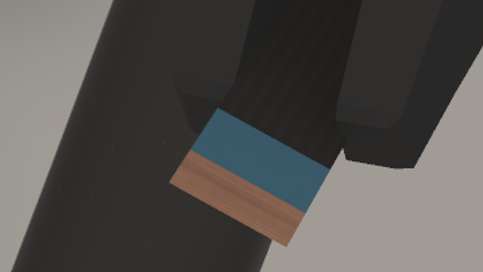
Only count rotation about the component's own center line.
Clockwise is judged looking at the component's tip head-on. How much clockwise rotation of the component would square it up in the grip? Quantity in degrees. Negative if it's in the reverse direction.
-23

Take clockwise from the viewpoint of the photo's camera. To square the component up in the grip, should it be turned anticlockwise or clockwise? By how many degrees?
anticlockwise, 23 deg
